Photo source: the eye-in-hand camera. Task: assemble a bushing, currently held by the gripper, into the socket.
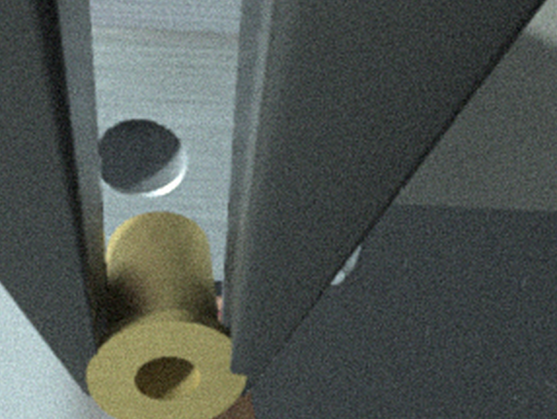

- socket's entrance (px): (140, 159)
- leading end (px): (158, 253)
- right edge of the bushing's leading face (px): (209, 254)
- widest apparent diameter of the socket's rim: 89 px
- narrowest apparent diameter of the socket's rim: 73 px
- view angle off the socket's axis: 38°
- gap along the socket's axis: 31.6 mm
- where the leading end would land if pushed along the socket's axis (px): (163, 121)
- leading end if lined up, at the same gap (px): (132, 290)

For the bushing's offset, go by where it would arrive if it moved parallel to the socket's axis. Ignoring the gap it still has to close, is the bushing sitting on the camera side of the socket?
Yes

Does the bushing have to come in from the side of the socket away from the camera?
No

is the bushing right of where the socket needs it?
yes

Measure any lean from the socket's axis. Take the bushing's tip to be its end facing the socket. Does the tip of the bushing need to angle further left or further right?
Further right

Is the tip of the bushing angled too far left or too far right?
Too far left

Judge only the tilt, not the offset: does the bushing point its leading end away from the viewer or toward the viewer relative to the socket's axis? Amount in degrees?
away, 4°
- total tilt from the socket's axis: 6°
